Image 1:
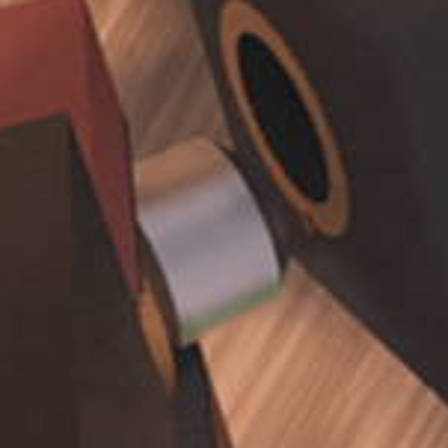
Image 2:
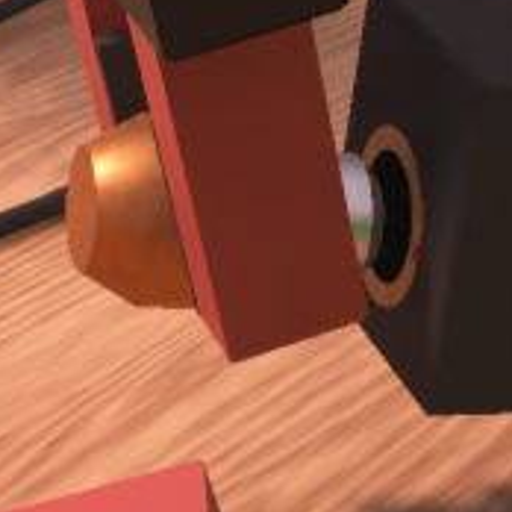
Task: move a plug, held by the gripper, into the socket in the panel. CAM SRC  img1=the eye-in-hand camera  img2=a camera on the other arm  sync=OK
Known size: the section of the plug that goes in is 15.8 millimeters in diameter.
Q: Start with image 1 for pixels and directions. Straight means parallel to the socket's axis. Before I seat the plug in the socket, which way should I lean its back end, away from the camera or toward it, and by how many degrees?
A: Away from the camera, by 2 degrees.

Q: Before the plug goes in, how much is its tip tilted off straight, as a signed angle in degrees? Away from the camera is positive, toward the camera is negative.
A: +2°

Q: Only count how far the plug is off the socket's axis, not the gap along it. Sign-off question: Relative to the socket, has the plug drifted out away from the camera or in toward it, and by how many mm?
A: Out away from the camera, 1.3 mm

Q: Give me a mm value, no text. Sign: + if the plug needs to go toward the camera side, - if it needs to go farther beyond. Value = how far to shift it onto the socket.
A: 1.3

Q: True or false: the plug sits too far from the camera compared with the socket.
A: True

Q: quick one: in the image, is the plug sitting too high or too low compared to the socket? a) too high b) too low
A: b
